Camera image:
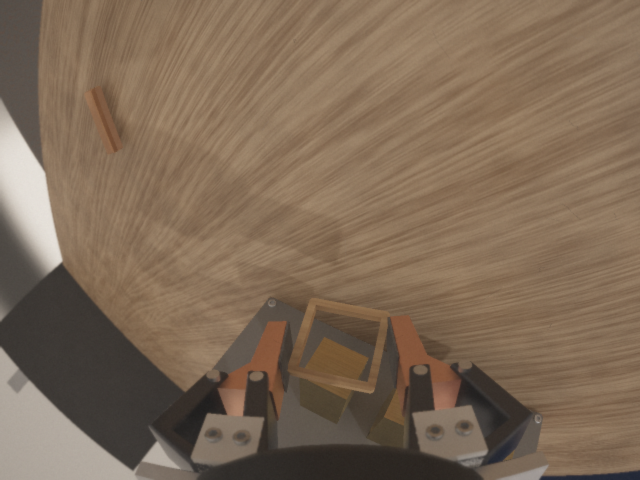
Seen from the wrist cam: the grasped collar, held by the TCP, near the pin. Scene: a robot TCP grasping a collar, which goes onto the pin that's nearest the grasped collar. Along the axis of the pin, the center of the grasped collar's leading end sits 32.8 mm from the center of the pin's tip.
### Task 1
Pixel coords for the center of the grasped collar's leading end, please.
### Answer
(340, 345)
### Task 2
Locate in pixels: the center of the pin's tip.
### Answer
(334, 367)
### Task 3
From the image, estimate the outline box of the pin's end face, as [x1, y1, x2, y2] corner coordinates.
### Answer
[299, 336, 368, 399]
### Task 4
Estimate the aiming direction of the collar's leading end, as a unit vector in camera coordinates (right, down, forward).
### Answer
[0.09, 0.64, 0.77]
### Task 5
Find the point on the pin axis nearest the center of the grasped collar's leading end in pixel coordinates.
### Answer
(341, 335)
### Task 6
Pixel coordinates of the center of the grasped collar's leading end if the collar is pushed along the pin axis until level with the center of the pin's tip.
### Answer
(333, 375)
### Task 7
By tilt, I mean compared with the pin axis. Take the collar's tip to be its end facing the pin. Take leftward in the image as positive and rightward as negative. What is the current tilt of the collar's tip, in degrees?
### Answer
-6.3°
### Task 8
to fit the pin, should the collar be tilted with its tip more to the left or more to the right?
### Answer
left
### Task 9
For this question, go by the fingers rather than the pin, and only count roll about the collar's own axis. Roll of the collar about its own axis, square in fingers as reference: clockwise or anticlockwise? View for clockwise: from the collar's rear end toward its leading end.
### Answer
clockwise
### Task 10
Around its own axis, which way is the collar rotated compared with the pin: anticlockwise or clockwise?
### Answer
anticlockwise
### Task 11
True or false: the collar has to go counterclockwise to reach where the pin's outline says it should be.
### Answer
False.
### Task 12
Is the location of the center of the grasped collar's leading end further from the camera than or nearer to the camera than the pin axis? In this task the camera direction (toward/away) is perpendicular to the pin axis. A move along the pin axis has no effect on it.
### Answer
nearer
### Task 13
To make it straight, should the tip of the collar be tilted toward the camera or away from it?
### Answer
The tip should be tilted 6.7° toward the camera.
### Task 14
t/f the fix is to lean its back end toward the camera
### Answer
false
